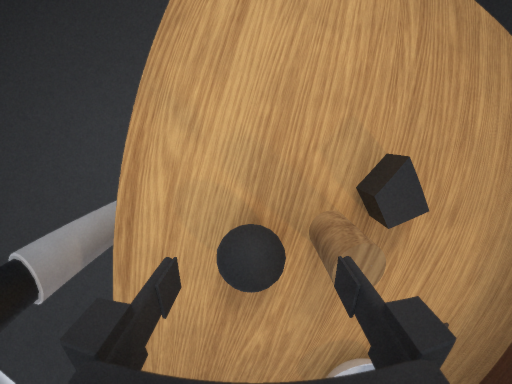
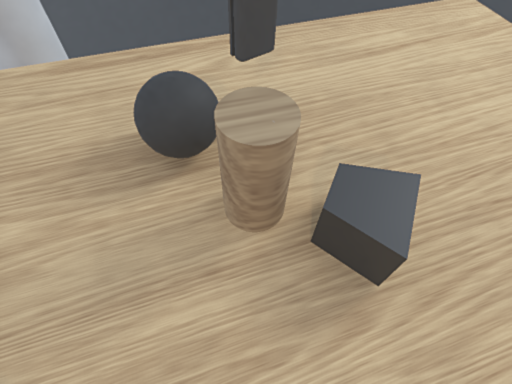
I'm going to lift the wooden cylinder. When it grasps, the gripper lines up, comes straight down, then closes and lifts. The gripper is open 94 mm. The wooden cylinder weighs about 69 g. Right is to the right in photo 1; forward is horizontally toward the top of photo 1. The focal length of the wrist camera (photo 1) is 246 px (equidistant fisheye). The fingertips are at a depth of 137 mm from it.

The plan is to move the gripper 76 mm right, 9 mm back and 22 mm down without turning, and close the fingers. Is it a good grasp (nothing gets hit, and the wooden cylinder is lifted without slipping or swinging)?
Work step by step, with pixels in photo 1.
Open fingertips: (300, 269) and (414, 258)
Their height above the table: 79 mm
Way in: clear.
The fingers overlap it by 4 mm from their tips.
Width at the pads: 41 mm
Once gripped, the pads press on it head-on.
Weight: about 69 g
Center of mass: (342, 247), 2 mm horizontally from the middle of where it's gripped
The pads can hold that.
Answer: Yes
